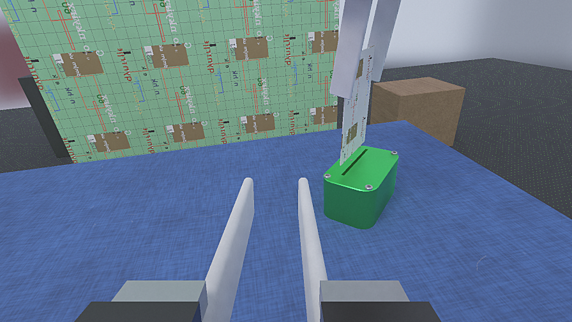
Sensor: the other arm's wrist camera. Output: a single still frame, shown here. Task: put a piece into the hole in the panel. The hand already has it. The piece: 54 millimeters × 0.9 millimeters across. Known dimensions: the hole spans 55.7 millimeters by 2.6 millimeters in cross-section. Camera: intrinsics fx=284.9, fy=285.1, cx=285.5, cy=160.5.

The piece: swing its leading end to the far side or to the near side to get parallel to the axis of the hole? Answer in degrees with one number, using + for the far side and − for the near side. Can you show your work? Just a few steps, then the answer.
If it were straight, the piece would be seen about 64° from end-on
It's seen about 63° from end-on
Its back end leans 64 - 63 = 1° to the near side, so its leading end points to the far side
So: -1
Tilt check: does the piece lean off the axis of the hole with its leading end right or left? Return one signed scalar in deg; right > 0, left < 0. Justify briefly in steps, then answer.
Leading end at (353, 152)
50 mm back along its center line: (357, 97)
If it were straight, that would be at (355, 97)
The difference has a component of 2.2 px right
At about 1.27 px/mm, that's 2.2 / 1.27 = 1.7 mm
Its back end leans asin(1.7 / 50) = 2° that way, so its leading end points left
So: -2
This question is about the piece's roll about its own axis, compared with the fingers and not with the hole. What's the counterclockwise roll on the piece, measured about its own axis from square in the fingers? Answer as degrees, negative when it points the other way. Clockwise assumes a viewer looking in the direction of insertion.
1
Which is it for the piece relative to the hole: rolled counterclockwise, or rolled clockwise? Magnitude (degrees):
0 deg
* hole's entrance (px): (355, 161)
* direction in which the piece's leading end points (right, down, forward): [0.04, 0.87, 0.49]
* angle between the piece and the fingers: 8 deg
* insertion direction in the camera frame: [0.07, 0.88, 0.47]
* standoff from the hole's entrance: 7.8 mm
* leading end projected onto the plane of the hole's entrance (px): (352, 160)
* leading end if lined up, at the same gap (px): (356, 153)
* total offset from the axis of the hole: 2.9 mm
